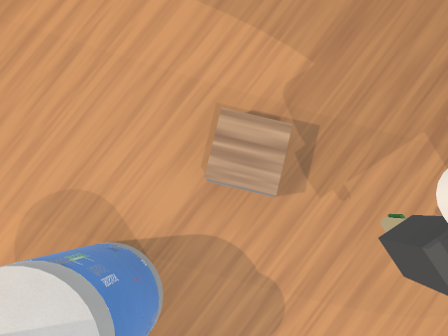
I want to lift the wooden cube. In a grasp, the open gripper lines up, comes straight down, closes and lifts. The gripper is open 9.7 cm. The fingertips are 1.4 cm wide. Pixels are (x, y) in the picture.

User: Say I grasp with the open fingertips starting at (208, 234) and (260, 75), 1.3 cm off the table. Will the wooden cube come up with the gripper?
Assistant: Yes
